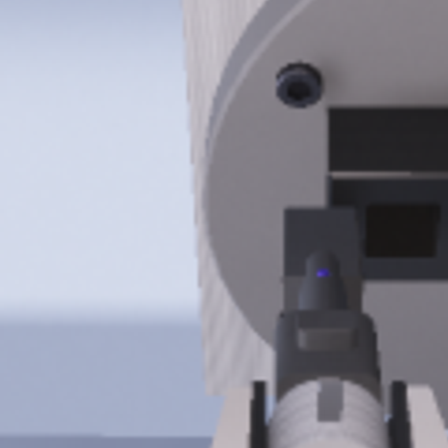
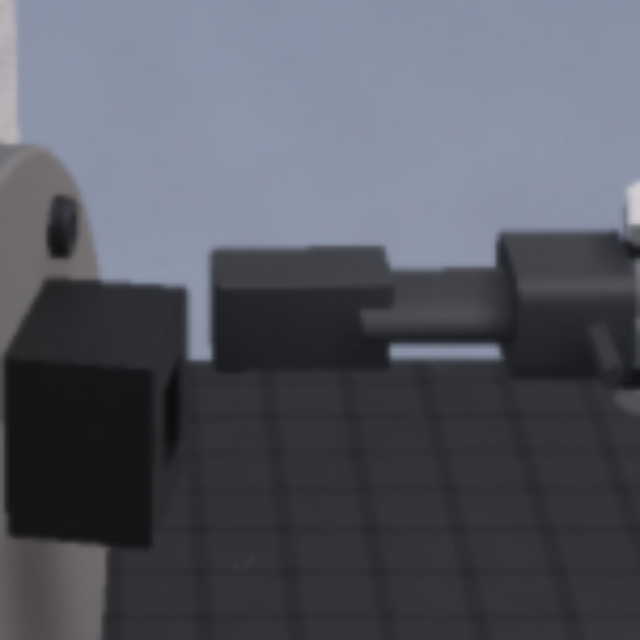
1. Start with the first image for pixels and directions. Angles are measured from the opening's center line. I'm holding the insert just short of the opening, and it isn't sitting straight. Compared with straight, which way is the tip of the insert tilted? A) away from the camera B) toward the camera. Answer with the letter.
A
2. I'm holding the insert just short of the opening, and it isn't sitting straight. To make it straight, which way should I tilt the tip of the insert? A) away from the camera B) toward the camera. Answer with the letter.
B
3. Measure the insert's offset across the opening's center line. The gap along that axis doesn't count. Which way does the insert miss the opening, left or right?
left
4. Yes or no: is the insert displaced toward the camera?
Yes
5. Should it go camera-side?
No.
